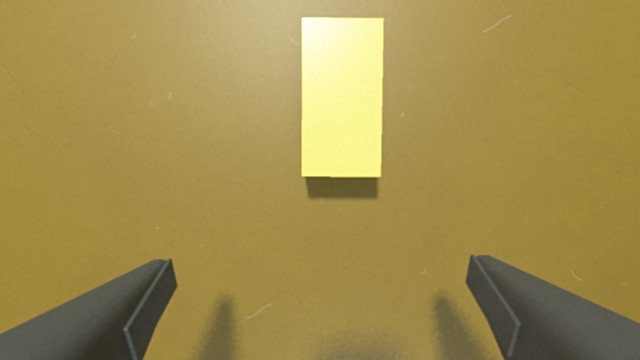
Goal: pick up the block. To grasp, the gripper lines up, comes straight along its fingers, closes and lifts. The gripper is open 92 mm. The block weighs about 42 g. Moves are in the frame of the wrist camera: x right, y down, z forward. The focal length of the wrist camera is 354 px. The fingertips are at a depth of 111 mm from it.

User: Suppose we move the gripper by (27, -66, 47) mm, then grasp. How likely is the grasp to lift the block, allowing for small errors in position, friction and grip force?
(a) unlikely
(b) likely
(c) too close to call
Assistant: b

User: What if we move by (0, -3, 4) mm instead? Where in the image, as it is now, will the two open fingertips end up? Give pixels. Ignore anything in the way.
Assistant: (180, 259) and (461, 256)

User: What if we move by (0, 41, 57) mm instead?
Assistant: (223, 326) and (417, 324)

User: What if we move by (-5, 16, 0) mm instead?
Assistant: (158, 321) and (451, 317)

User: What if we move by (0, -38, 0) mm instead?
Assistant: (175, 150) and (467, 146)

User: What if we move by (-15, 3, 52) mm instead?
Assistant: (188, 248) and (388, 246)

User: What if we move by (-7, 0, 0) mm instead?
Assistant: (153, 272) and (446, 268)
